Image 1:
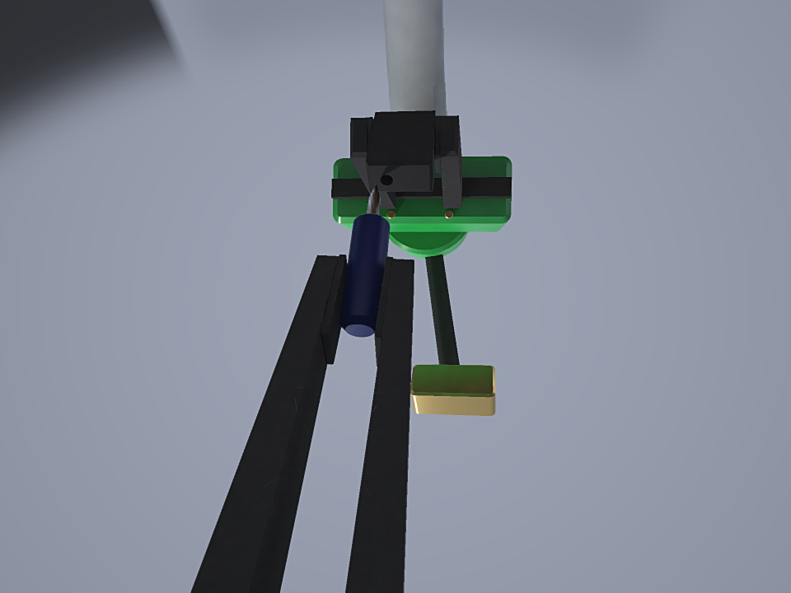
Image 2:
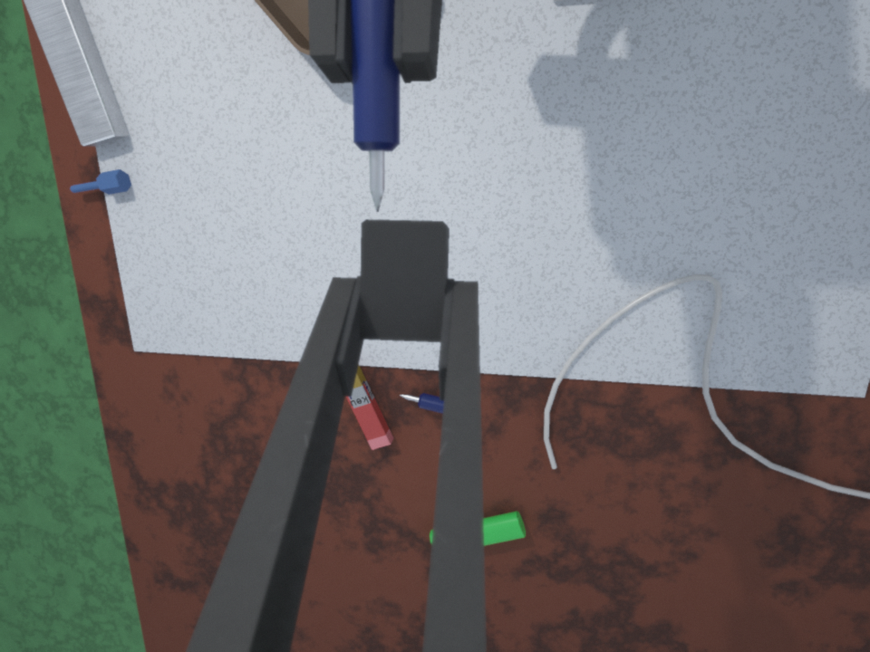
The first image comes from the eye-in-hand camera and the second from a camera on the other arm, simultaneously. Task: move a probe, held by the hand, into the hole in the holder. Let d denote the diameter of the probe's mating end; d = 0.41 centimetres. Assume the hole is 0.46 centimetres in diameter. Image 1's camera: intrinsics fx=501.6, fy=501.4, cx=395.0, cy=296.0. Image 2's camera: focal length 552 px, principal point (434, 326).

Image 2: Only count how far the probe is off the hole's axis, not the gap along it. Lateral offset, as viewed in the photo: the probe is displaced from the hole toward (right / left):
Left
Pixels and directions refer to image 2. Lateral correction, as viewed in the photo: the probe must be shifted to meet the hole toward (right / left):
Right
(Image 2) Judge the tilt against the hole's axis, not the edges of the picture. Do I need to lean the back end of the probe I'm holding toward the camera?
No.
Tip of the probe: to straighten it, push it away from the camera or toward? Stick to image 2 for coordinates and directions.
Toward
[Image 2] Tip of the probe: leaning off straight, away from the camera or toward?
Away
